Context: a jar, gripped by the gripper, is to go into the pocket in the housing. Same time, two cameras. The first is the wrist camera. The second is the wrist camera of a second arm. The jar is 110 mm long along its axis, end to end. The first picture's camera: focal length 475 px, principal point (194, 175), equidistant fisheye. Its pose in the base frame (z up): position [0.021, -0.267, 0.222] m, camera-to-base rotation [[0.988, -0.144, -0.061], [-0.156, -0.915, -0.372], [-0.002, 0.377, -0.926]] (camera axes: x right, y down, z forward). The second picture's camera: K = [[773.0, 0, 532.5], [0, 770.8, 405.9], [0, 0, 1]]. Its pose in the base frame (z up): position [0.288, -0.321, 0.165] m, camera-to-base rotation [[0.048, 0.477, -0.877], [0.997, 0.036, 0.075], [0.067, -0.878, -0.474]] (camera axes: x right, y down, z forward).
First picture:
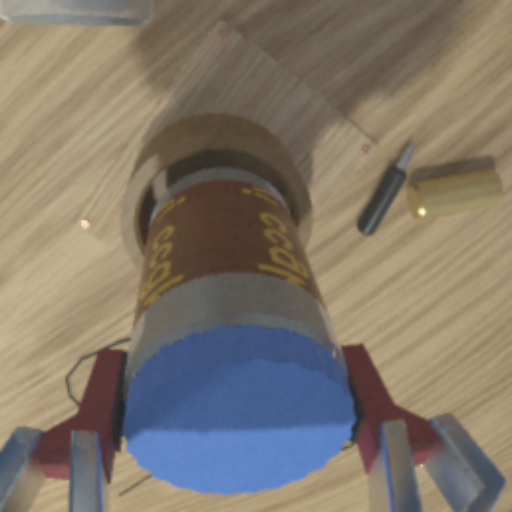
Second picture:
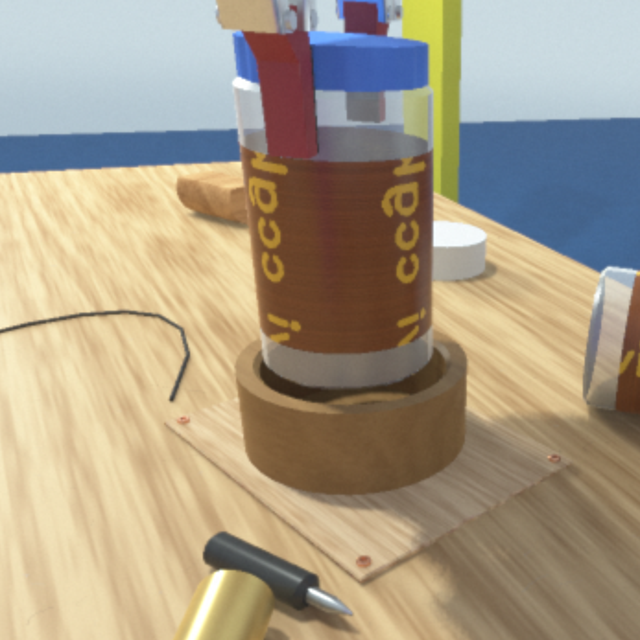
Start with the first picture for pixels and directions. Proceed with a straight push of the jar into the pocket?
Yes. It's lined up and straight, so guide it straight in.
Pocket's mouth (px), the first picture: (217, 227)
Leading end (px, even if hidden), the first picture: (220, 232)
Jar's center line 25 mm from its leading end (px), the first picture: (223, 262)
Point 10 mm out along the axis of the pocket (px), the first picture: (218, 238)
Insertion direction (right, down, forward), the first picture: [0.00, -0.38, 0.93]
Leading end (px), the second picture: (350, 354)
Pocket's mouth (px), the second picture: (354, 359)
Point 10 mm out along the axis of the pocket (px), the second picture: (353, 335)
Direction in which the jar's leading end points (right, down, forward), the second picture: [-0.06, 0.88, 0.48]
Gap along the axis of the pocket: 2.4 mm
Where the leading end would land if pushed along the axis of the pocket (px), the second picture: (350, 360)
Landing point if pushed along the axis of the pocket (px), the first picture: (220, 229)

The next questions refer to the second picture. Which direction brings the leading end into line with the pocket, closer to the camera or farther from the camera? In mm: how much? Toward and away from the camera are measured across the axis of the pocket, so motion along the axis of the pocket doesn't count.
1.0 mm farther
